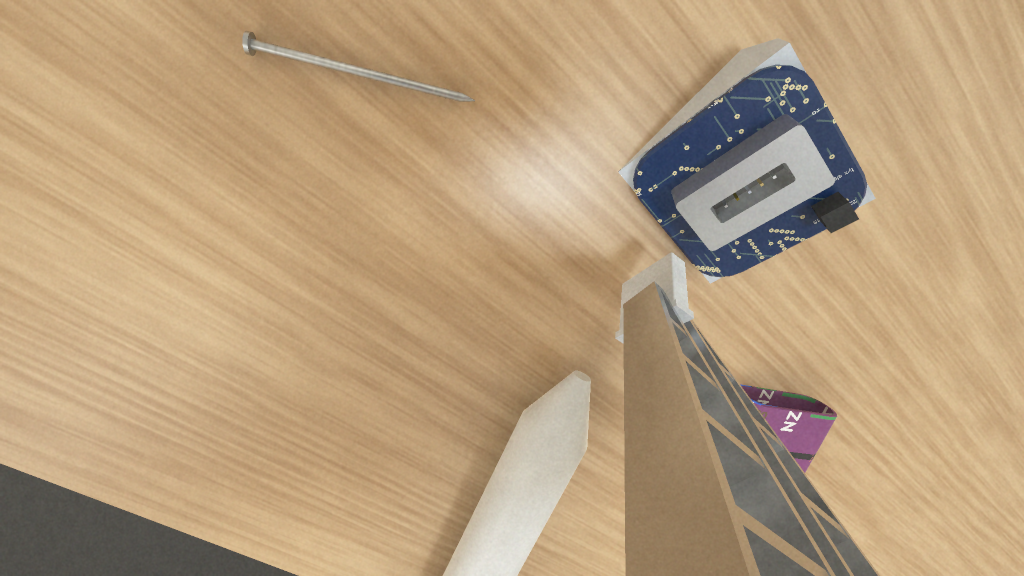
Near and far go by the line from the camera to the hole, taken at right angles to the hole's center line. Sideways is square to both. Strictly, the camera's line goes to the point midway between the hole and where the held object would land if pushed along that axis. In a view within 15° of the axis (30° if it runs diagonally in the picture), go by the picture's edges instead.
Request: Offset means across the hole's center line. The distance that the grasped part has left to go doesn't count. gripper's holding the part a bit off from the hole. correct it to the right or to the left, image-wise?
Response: to the right

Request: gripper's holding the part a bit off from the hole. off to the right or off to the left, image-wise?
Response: to the left

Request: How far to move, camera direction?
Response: 11 mm toward the camera.

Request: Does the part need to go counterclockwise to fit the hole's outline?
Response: No

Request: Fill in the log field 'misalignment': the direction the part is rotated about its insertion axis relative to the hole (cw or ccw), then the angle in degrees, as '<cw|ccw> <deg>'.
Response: ccw 9

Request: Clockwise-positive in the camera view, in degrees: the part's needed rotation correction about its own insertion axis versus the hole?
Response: 9°

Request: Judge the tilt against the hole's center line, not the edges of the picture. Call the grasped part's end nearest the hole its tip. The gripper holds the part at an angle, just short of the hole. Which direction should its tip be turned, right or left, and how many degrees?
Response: Left, 8 degrees

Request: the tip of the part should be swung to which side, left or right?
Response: left

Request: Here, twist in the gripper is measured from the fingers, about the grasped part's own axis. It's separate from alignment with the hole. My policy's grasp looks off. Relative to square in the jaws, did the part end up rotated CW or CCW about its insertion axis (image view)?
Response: CCW

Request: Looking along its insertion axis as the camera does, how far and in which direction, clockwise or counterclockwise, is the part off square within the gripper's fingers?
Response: It's 7° counterclockwise off square in the fingers.

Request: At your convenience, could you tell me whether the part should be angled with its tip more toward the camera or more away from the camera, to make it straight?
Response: Away

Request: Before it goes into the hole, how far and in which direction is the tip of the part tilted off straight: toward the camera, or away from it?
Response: 6° toward the camera

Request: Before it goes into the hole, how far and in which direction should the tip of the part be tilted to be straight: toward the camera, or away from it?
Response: 6° away from the camera
